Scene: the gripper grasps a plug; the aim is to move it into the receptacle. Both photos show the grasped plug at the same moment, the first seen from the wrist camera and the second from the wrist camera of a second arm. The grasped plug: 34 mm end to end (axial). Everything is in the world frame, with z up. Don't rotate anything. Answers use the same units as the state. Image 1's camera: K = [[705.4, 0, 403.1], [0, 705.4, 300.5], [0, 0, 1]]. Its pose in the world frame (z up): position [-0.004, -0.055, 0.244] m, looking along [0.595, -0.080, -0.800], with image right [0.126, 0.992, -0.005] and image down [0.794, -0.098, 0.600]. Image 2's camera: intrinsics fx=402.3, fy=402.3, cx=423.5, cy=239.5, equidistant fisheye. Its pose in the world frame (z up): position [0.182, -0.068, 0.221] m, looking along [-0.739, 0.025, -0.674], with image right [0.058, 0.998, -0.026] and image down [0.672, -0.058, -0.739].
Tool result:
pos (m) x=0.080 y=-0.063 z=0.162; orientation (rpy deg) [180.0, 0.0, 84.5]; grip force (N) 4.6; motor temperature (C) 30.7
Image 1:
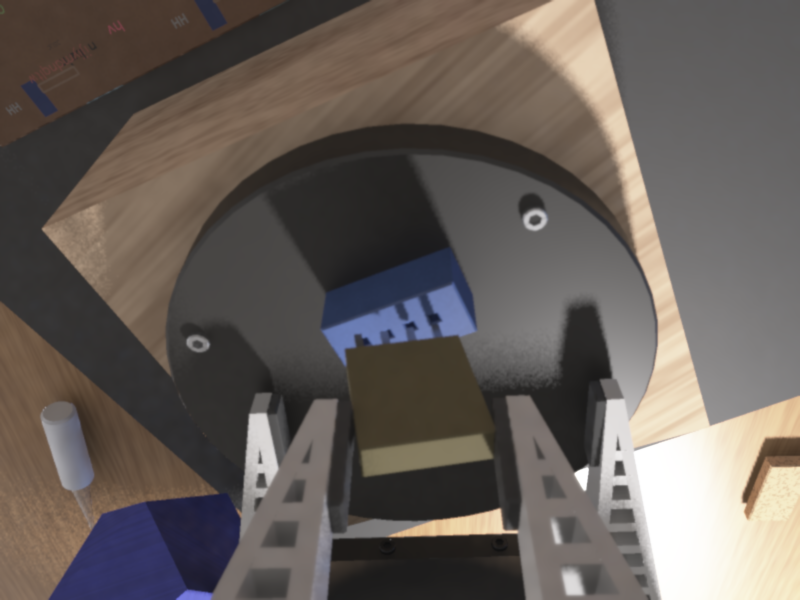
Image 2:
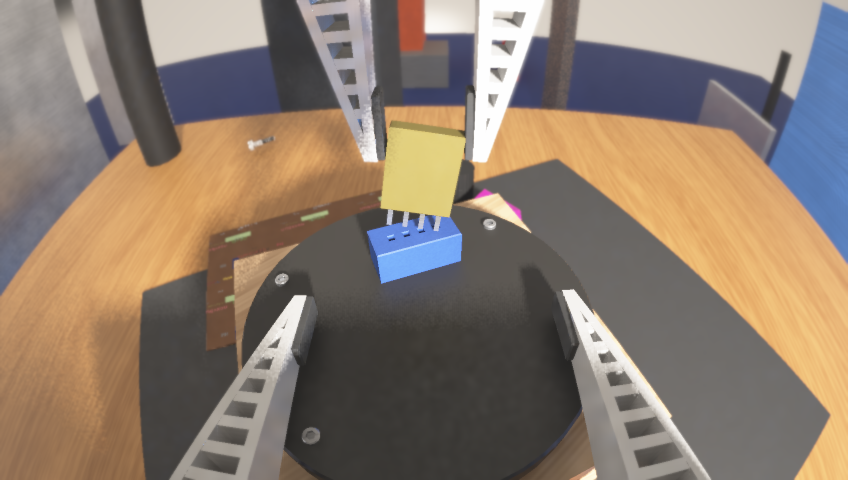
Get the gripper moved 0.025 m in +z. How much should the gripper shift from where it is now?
x=0.000 y=0.000 z=0.025

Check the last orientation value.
[180.0, 0.0, 84.5]
